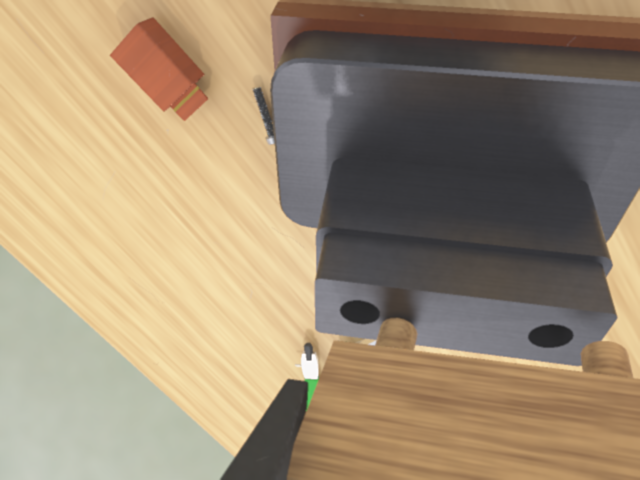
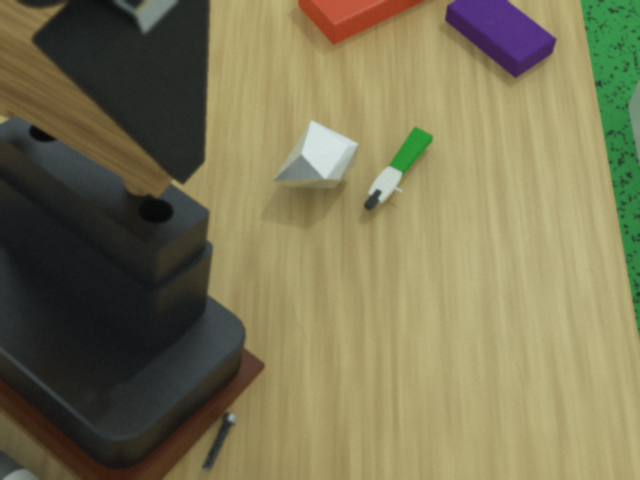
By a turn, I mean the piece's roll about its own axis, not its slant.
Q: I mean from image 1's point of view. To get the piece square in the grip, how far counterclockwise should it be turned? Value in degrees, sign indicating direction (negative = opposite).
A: -10
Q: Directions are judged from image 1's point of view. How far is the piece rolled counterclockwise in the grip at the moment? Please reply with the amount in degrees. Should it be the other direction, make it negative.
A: 10
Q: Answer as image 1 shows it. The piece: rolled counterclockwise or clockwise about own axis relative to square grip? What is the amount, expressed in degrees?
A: Counterclockwise, 10 degrees
